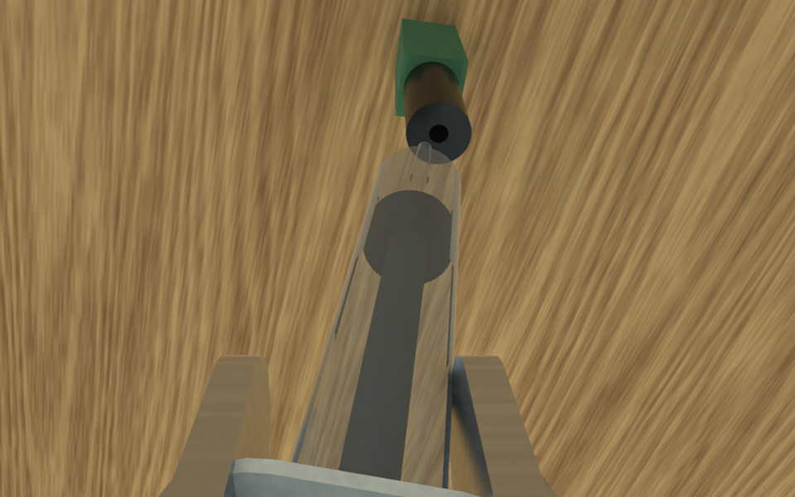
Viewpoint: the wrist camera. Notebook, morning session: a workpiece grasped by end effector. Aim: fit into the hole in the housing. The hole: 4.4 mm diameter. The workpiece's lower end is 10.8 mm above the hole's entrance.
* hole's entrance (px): (438, 133)
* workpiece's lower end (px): (424, 147)
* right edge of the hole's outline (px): (448, 132)
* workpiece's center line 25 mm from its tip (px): (415, 202)
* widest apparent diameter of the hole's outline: 20 px
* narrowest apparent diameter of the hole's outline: 18 px
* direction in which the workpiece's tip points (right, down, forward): [0.10, -0.52, 0.85]
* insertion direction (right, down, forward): [-0.01, -0.51, 0.86]
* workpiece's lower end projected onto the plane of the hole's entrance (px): (422, 129)
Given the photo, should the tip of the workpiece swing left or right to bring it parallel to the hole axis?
left
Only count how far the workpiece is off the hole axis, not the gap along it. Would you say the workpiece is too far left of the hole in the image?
Yes
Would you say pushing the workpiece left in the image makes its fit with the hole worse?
Yes
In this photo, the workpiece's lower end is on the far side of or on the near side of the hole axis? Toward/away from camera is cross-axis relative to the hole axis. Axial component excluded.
near side
